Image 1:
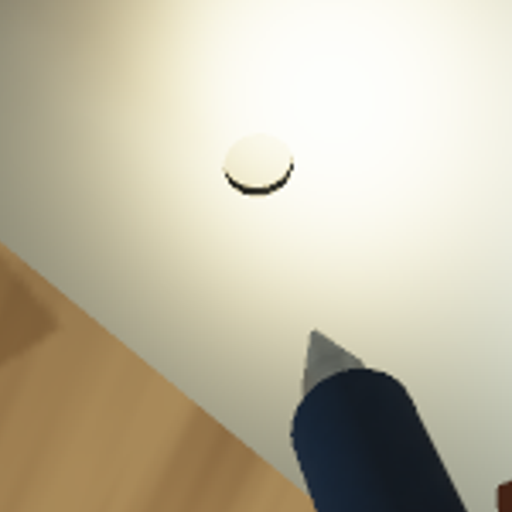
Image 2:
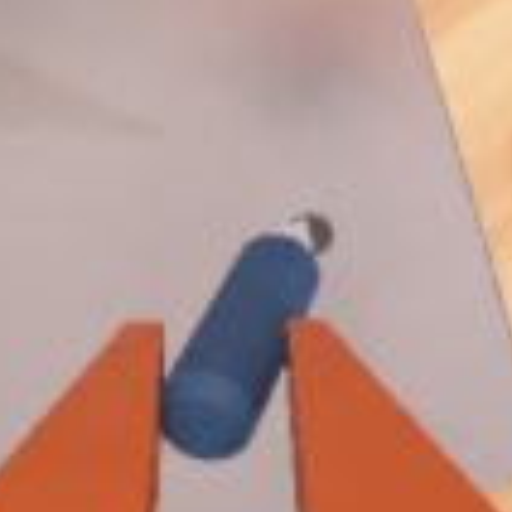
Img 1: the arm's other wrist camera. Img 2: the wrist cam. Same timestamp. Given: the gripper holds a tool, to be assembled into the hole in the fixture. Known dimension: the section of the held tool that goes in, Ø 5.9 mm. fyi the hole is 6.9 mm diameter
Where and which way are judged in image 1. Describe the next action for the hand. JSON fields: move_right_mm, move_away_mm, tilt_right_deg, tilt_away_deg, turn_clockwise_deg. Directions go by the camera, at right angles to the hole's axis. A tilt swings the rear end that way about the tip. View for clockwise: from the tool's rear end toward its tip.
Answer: {"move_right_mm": -2.8, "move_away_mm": -9.0, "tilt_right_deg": -7, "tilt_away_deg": 2, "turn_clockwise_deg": 0}
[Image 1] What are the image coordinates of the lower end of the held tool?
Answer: (314, 334)
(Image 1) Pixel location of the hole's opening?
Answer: (258, 165)
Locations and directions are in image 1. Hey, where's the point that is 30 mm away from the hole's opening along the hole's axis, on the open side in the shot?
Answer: (281, 330)
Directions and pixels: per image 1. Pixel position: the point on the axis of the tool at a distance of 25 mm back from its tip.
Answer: (379, 487)
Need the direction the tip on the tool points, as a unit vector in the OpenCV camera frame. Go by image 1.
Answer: [-0.25, -0.27, 0.93]
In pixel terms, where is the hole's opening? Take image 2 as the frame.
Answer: (310, 235)
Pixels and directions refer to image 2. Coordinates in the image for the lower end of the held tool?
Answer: (303, 222)
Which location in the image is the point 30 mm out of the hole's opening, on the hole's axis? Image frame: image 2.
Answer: (294, 331)
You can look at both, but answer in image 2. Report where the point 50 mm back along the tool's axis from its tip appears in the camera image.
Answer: (205, 414)
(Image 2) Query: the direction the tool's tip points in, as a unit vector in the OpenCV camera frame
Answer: [0.26, -0.27, 0.93]
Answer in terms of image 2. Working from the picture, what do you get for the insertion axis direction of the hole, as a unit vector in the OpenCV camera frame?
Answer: [0.13, -0.27, 0.95]
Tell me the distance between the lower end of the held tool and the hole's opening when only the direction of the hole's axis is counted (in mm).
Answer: 17 mm
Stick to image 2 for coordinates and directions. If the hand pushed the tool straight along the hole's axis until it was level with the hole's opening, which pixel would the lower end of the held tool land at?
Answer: (311, 174)
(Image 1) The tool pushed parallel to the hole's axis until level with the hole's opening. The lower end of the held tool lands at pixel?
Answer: (298, 240)
